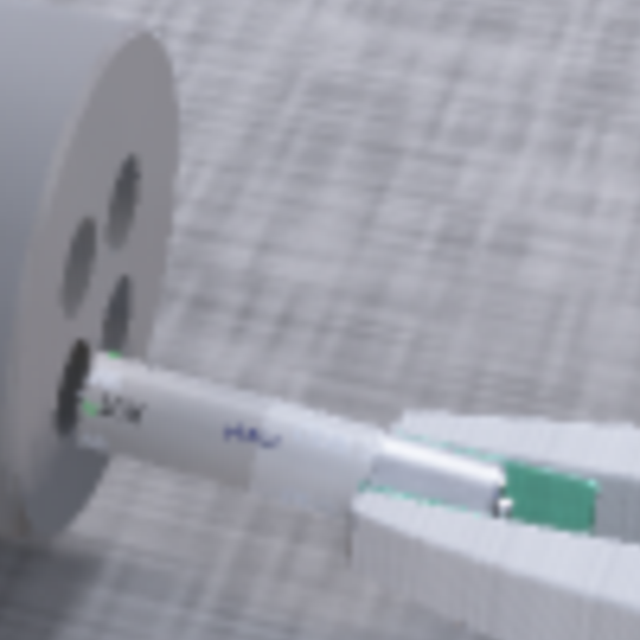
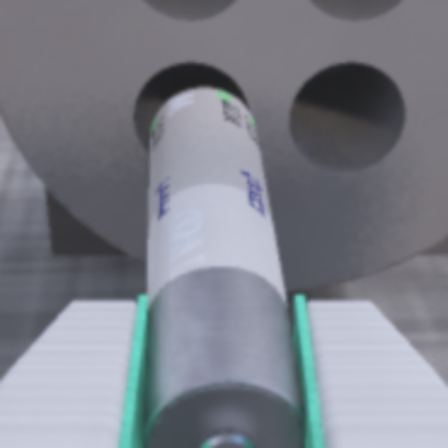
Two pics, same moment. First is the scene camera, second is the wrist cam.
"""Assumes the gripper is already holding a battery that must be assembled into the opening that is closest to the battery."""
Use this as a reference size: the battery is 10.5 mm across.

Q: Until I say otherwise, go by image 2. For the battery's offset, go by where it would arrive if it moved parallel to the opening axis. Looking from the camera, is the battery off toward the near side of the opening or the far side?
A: Far side
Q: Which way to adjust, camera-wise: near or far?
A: Near.
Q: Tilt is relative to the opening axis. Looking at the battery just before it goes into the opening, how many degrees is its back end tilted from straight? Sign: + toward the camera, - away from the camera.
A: -3°
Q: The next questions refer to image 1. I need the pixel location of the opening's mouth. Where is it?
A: (72,389)
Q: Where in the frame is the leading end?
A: (87,397)
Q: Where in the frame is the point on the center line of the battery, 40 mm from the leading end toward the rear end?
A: (457,501)
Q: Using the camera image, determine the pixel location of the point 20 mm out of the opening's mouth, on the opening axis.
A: (252,435)
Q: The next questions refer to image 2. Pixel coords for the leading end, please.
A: (203,136)
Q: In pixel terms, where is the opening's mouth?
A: (191,119)
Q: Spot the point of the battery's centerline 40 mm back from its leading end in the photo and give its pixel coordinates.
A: (223,403)
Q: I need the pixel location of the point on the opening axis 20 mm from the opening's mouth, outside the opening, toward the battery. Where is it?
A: (185,208)
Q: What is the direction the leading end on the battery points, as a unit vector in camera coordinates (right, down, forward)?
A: [-0.05, -0.59, 0.80]
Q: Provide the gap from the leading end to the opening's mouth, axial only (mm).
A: 1.4 mm
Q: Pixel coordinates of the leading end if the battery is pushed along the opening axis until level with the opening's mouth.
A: (203,131)
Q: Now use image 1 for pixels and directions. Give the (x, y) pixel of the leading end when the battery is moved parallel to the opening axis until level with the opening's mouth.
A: (75,394)
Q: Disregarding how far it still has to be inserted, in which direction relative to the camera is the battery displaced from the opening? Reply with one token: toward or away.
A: away
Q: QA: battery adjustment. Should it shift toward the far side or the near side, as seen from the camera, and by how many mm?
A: Near side, 1.7 mm
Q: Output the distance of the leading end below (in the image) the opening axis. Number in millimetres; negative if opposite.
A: +0.4
